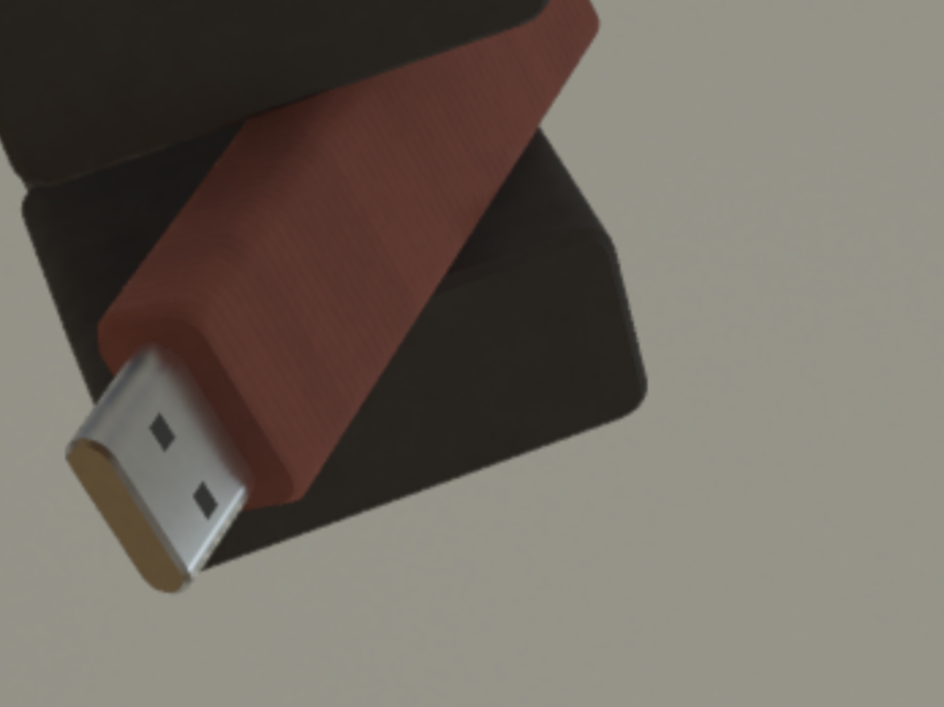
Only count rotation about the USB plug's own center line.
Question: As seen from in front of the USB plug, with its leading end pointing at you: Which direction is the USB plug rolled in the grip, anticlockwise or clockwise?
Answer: Anticlockwise
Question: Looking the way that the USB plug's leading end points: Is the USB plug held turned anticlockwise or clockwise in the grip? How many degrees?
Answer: 15° clockwise
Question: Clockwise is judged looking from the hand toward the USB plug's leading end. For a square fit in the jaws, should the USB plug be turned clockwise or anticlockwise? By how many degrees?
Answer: 15° anticlockwise
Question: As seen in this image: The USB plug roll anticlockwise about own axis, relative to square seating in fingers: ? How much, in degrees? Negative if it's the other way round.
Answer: 15
